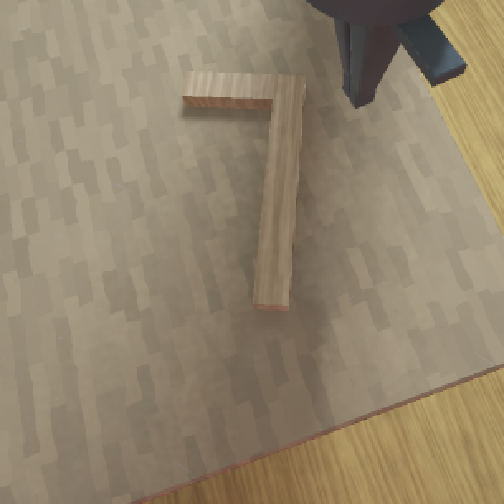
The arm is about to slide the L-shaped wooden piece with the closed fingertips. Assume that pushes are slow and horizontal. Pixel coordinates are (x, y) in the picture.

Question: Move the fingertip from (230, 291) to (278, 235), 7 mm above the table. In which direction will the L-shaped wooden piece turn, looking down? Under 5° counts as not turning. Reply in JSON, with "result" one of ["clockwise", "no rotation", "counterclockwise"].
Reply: {"result": "counterclockwise"}
